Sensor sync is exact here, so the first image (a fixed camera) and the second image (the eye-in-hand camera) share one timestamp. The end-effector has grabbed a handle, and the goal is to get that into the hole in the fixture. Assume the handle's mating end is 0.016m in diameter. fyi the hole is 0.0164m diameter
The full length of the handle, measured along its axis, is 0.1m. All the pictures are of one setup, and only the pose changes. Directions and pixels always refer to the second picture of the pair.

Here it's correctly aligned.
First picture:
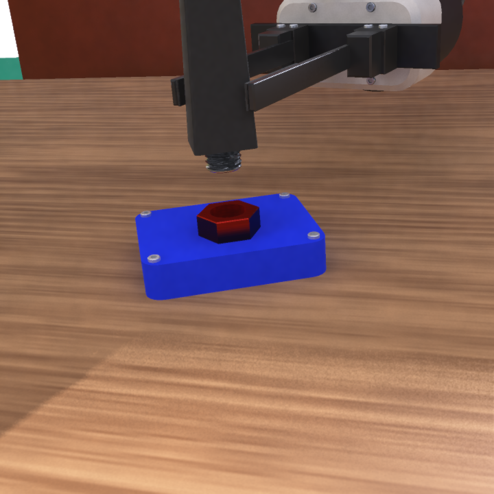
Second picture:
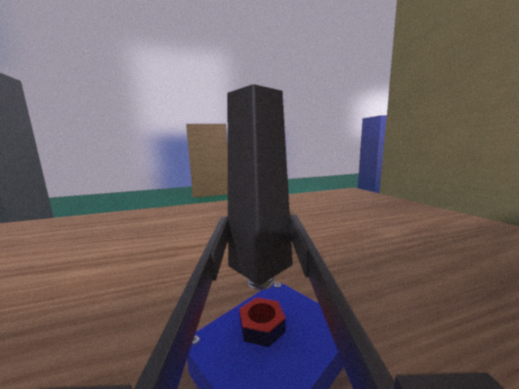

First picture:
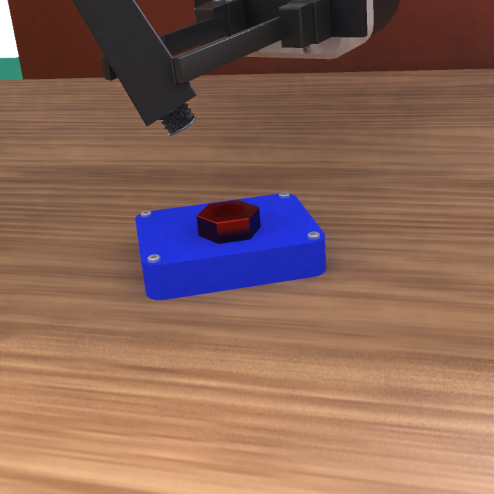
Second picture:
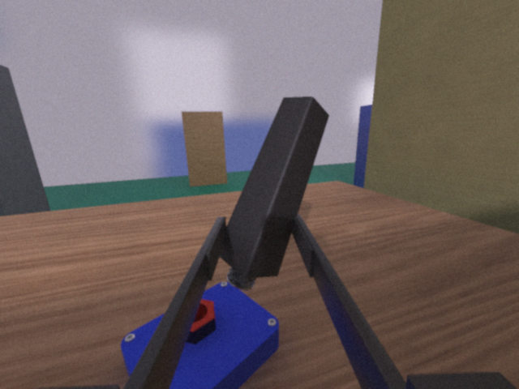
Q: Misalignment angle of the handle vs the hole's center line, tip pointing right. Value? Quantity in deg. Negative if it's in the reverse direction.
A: -25
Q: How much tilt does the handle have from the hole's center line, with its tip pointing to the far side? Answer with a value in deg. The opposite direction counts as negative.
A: -8
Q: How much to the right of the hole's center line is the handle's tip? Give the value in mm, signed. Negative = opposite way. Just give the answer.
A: 27.1
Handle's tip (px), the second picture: (239, 282)
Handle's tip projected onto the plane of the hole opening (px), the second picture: (242, 330)
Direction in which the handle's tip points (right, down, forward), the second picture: [-0.35, 0.93, 0.02]
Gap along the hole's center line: 32.0 mm

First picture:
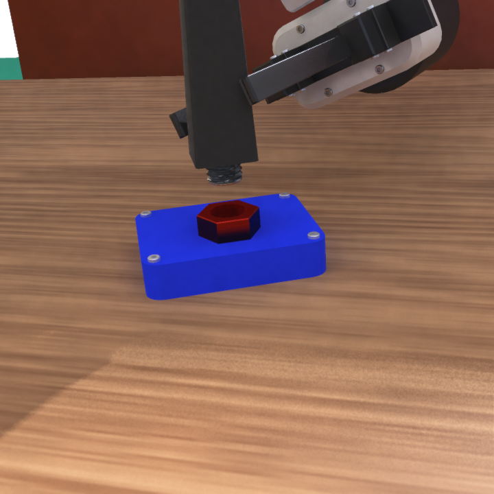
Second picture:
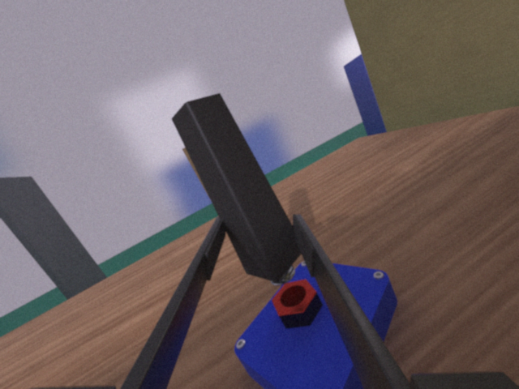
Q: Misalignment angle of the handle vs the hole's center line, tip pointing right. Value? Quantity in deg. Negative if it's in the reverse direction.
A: 0
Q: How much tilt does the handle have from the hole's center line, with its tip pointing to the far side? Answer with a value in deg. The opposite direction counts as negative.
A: 0
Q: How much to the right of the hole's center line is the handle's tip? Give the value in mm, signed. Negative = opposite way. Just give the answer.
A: 0.1
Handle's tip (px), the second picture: (282, 276)
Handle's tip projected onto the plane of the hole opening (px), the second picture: (293, 295)
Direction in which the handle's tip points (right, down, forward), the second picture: [0.43, 0.87, 0.22]
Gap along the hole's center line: 14.4 mm

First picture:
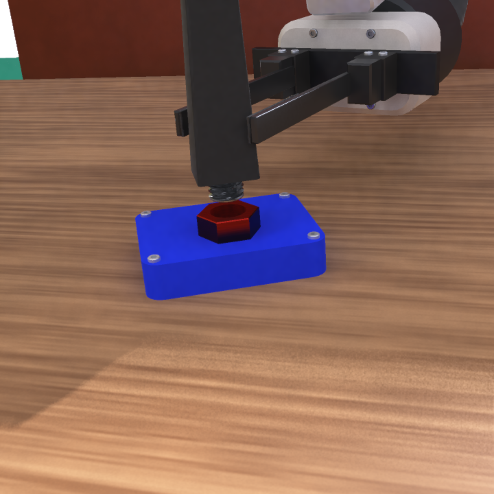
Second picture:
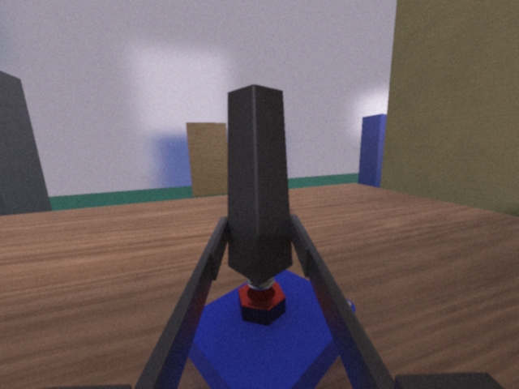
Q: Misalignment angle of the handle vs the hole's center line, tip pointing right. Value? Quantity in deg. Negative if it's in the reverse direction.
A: 0
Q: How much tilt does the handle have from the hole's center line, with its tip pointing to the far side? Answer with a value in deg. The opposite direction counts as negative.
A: 0
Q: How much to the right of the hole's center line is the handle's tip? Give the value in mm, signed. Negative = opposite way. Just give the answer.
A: -0.1
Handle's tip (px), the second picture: (260, 282)
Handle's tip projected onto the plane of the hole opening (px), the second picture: (261, 292)
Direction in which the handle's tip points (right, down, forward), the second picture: [0.03, 0.98, 0.21]
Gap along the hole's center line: 6.7 mm
